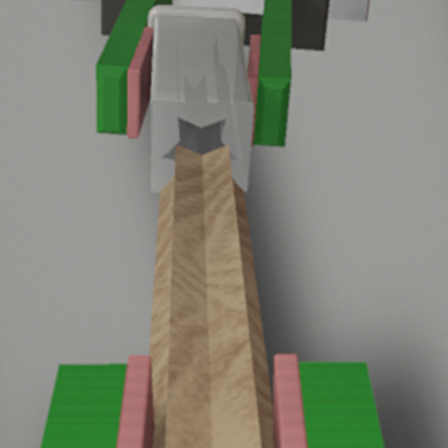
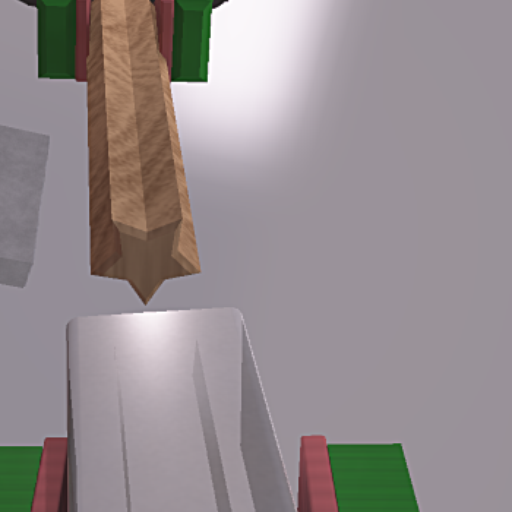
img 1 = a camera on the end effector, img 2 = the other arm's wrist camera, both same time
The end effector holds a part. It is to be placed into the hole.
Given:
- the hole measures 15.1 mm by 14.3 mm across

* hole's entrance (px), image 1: x=200, y=147
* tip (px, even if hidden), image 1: x=202, y=176
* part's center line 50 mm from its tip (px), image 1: x=207, y=326
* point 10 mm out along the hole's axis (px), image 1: x=201, y=171
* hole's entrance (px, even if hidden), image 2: x=156, y=387
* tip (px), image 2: x=146, y=262
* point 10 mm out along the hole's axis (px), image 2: x=150, y=340
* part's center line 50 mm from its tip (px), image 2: x=130, y=92
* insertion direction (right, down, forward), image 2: [0.11, 0.46, -0.88]
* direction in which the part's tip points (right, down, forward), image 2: [0.09, 0.55, -0.83]
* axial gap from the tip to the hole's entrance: 21 mm
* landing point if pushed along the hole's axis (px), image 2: x=159, y=352
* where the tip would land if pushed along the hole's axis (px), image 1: x=199, y=125
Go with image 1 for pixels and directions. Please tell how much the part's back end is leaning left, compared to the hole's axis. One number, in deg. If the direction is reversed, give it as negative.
1
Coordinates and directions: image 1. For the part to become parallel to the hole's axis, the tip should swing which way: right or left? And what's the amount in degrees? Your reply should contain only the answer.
left, 1°
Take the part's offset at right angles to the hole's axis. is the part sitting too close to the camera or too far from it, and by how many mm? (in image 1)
too close to the camera, 5 mm
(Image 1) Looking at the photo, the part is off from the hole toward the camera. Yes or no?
Yes
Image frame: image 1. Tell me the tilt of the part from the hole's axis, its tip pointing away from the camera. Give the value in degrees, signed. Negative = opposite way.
6
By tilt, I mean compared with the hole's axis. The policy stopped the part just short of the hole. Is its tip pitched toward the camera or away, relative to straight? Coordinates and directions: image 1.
Its tip is pitched away from the camera.
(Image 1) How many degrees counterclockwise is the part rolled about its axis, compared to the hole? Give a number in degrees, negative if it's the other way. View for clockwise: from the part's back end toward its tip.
2
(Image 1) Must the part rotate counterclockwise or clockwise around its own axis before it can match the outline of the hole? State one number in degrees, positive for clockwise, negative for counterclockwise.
2
